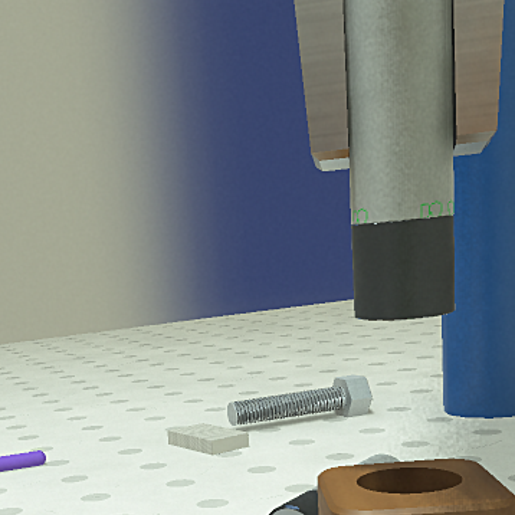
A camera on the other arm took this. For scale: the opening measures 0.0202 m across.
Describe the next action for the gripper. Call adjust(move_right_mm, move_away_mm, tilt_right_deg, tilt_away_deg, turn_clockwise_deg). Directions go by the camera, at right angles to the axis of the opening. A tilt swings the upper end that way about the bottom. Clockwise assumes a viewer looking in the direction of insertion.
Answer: adjust(0.0, 0.5, 0, 0, 0)
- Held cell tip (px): (404, 315)
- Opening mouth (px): (408, 480)
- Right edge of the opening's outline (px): (462, 478)
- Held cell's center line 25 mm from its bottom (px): (400, 179)
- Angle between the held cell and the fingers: 7°
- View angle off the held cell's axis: 84°
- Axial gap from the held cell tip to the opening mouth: 3.27 cm
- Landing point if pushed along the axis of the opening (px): (408, 480)
